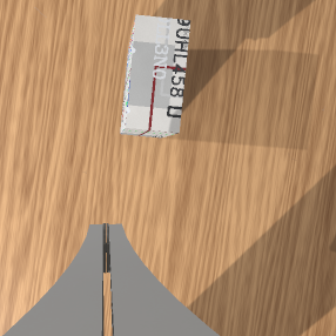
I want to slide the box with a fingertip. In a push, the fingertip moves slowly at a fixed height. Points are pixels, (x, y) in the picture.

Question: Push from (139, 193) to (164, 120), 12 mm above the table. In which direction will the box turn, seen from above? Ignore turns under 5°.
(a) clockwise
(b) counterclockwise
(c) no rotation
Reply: b
